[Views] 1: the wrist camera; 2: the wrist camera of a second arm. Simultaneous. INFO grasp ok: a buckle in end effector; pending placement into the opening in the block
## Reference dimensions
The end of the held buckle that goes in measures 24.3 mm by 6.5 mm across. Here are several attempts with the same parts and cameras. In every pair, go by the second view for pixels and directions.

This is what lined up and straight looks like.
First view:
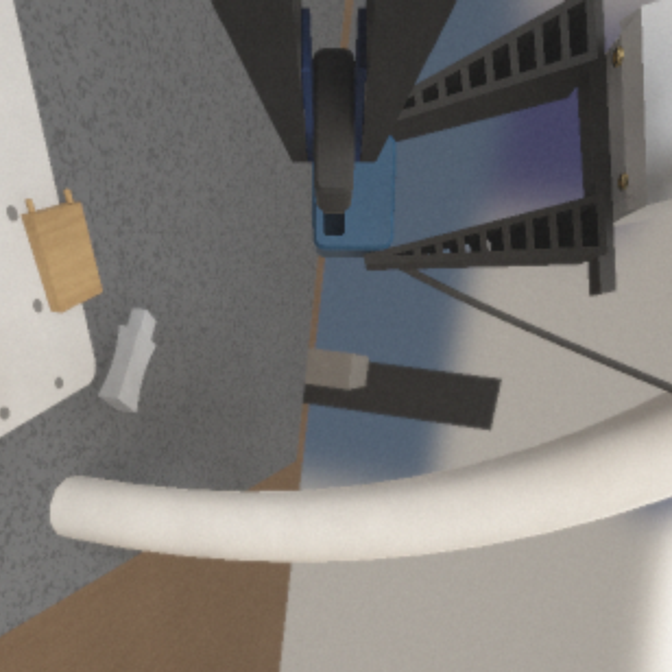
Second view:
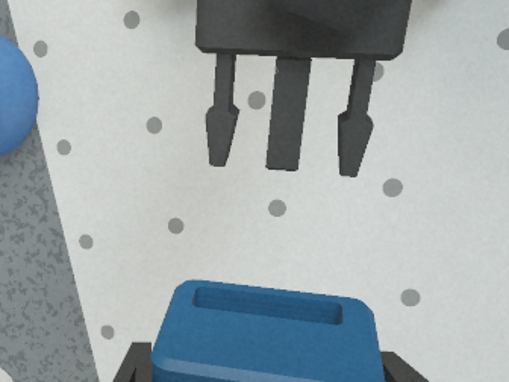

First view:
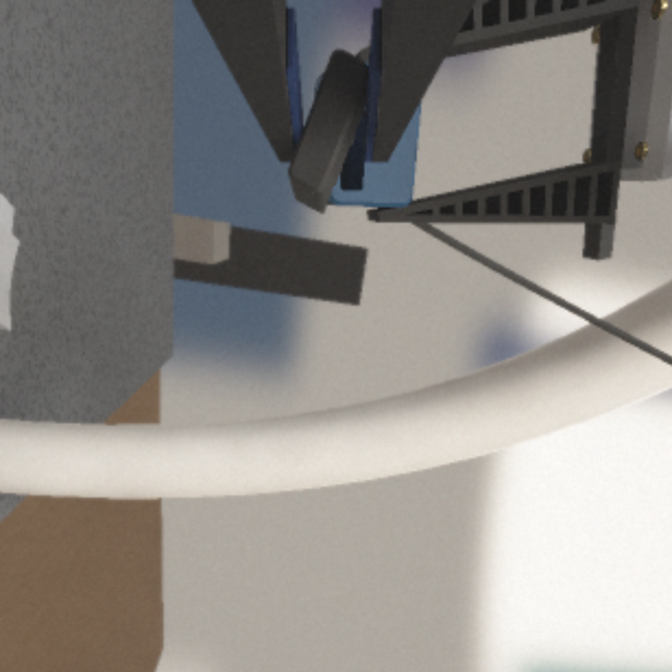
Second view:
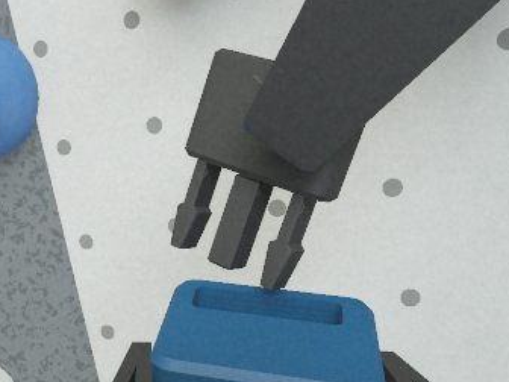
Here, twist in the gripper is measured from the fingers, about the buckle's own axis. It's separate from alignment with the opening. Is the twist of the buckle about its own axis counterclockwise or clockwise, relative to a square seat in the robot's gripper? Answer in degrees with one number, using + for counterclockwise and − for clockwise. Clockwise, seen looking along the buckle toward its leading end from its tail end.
-25
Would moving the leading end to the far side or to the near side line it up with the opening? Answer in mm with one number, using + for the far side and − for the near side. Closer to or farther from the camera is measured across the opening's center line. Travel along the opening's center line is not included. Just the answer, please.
-8
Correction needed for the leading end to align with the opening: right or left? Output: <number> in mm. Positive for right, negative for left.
8
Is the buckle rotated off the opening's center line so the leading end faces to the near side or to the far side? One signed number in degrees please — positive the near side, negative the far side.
15
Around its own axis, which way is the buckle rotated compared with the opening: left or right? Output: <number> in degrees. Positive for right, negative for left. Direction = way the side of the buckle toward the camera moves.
-25
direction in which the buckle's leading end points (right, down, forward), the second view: [-0.28, 0.93, 0.25]
